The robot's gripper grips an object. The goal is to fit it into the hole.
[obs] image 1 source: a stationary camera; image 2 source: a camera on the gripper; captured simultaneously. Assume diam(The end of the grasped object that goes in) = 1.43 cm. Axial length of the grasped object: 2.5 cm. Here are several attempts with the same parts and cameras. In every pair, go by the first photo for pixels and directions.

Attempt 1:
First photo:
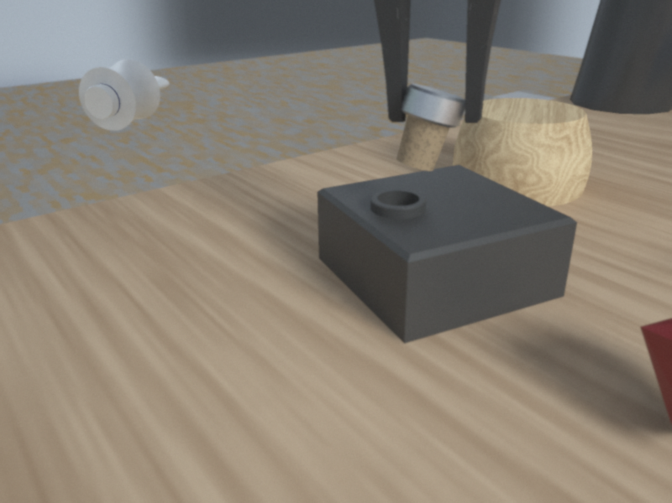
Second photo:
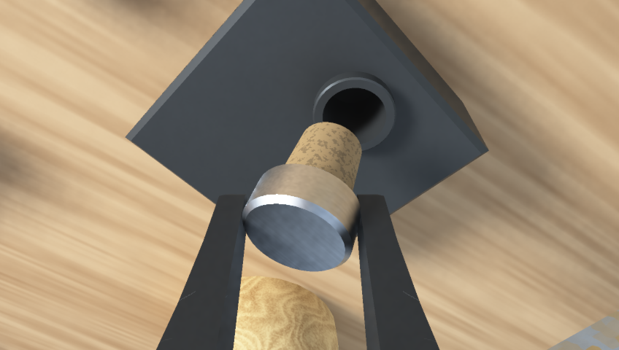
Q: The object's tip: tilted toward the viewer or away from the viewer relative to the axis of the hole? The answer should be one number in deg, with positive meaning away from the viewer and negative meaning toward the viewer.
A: -7
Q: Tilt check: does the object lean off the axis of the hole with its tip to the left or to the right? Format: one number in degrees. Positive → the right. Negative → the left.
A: -15
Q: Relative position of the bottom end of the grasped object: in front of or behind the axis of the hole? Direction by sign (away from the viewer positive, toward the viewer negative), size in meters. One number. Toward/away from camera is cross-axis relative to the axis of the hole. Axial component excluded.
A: 0.000
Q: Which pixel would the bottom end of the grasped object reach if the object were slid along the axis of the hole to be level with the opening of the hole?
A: [413, 199]
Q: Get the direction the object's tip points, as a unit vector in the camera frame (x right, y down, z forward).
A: [-0.26, 0.90, 0.35]

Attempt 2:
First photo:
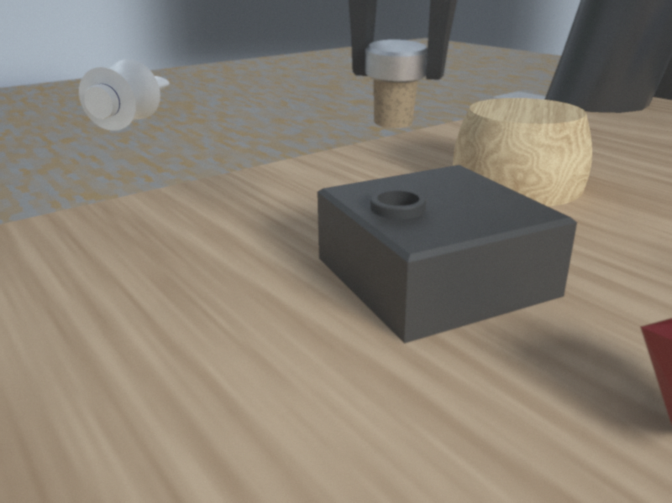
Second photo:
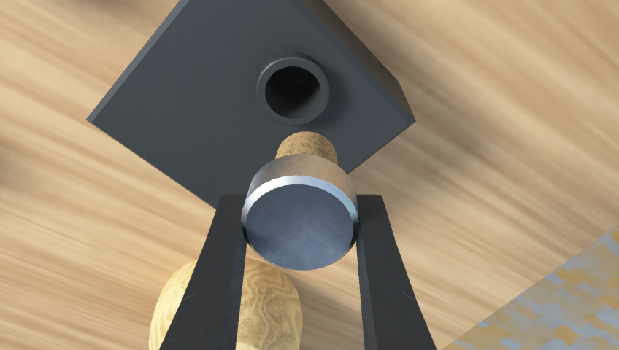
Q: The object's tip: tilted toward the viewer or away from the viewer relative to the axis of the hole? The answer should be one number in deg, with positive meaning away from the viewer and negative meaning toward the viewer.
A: 5
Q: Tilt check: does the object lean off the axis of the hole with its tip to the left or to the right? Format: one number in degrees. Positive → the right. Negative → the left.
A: -1
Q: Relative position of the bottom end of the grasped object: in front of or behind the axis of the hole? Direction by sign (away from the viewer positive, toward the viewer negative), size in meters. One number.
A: 0.005
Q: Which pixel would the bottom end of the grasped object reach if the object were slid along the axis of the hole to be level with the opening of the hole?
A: [390, 193]
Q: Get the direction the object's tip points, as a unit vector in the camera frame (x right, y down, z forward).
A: [-0.01, 0.86, 0.51]
